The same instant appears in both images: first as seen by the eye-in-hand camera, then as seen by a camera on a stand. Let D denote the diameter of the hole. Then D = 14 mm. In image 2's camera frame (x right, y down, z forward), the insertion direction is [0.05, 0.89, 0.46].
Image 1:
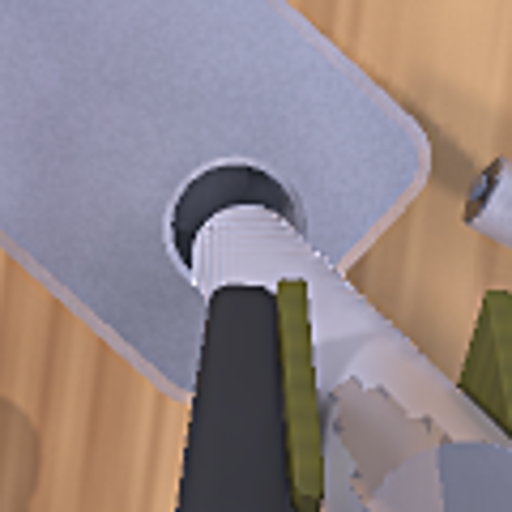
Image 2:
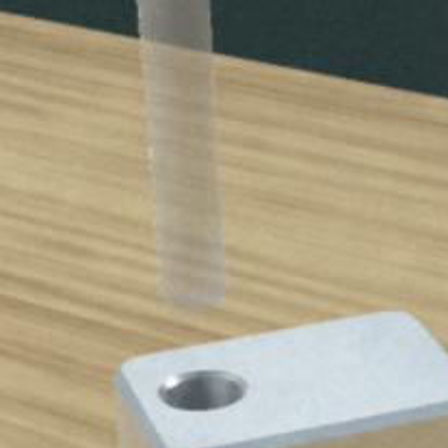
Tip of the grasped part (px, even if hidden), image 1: (245, 258)
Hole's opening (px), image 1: (235, 227)
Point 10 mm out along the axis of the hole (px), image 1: (245, 240)
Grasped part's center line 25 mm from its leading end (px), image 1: (275, 297)
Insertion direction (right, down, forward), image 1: [-0.01, -0.10, 1.00]
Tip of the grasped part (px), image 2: (194, 297)
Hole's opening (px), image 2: (203, 390)
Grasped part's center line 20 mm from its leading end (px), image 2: (186, 188)
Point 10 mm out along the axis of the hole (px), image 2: (199, 338)
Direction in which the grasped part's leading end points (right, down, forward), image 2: [0.04, 0.89, 0.46]
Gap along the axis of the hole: 1.71 cm
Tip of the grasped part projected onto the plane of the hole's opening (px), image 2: (201, 387)
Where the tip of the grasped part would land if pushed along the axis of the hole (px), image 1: (228, 235)
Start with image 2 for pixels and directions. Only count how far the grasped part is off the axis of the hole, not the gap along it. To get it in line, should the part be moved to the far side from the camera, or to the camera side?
To the camera side, 1.1 mm.
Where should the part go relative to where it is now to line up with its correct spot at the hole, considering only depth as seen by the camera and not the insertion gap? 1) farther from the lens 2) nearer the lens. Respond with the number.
2
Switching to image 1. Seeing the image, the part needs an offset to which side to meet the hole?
The right
